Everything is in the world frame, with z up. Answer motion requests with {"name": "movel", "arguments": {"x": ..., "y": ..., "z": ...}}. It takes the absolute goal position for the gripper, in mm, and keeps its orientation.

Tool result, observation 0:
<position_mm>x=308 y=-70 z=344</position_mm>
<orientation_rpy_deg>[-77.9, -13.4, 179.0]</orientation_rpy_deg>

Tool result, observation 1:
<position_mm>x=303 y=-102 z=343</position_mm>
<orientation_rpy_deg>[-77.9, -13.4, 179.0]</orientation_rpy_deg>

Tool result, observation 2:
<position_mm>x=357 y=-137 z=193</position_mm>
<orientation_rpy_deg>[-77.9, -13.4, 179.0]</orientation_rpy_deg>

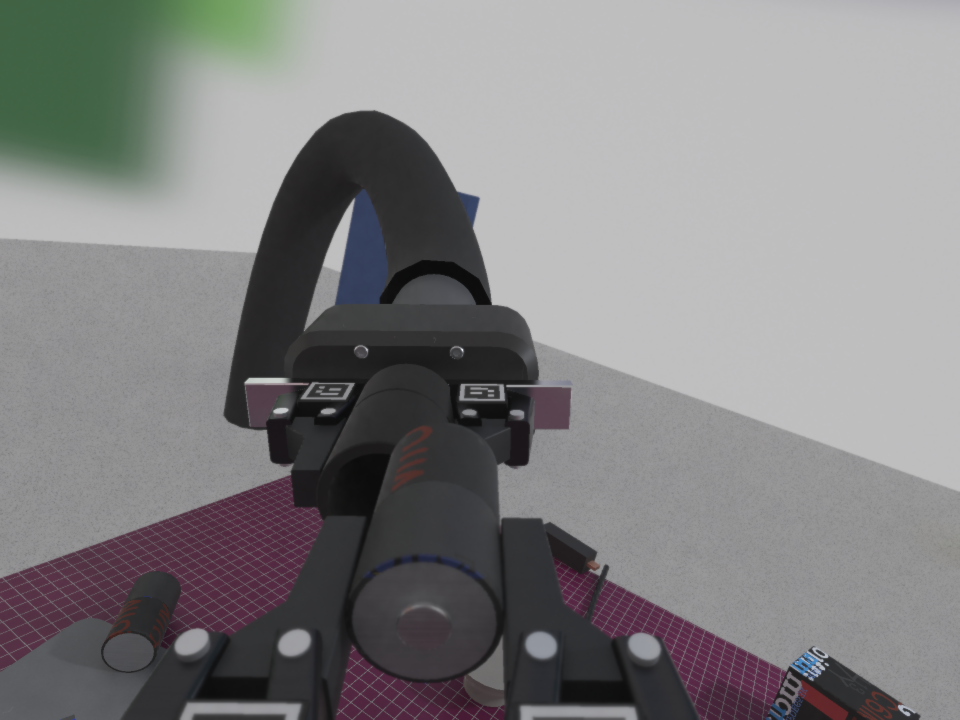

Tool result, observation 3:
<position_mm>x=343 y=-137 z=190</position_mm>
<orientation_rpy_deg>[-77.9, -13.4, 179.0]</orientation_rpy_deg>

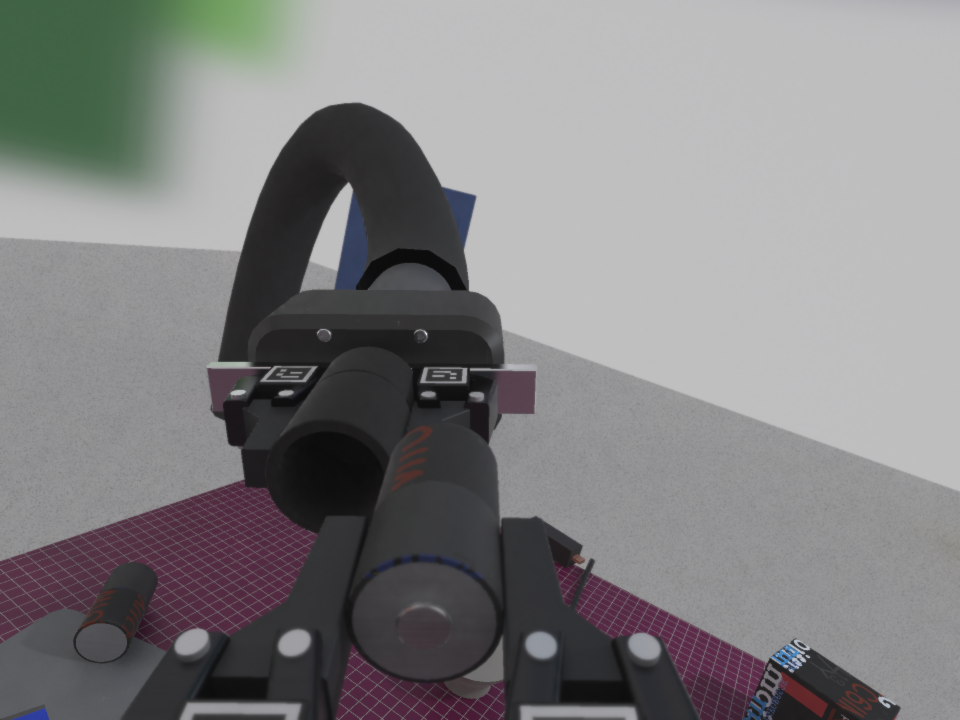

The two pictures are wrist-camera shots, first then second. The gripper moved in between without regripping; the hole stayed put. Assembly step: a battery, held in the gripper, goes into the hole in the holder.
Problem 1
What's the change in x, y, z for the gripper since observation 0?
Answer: x=35 y=-67 z=-154
